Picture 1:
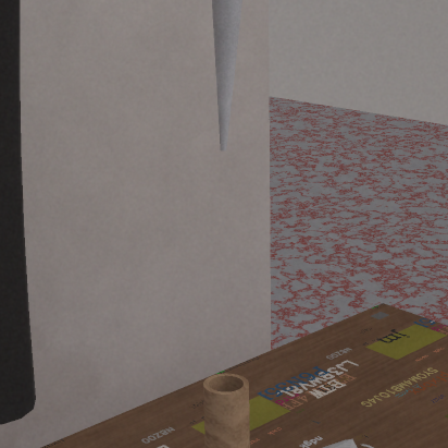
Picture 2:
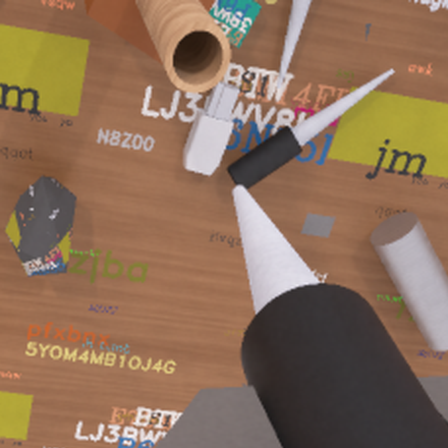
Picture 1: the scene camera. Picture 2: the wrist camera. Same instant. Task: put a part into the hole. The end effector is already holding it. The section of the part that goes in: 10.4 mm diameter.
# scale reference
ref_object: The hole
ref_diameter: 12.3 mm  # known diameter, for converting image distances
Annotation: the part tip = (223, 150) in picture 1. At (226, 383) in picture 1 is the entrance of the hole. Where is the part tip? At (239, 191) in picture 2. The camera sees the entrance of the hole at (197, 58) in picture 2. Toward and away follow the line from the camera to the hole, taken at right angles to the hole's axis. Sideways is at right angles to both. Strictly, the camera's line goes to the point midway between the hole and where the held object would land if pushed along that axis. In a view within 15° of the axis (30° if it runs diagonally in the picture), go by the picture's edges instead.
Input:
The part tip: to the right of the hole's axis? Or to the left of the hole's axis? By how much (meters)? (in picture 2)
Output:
0.0051 m left

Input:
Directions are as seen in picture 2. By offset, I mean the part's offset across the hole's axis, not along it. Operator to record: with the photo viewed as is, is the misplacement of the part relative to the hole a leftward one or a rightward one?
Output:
Leftward

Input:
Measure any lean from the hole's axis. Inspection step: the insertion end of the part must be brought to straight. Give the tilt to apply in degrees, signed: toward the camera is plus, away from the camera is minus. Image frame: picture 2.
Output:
3°

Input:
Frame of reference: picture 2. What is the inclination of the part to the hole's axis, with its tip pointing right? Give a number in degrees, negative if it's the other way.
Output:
+1
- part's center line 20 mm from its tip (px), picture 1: (224, 90)
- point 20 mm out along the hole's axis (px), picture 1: (224, 331)
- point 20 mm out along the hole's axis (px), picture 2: (210, 79)
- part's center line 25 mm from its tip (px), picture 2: (265, 249)
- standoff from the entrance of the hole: 0.0828 m
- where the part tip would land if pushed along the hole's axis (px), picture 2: (178, 69)
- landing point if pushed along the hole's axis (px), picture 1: (228, 377)
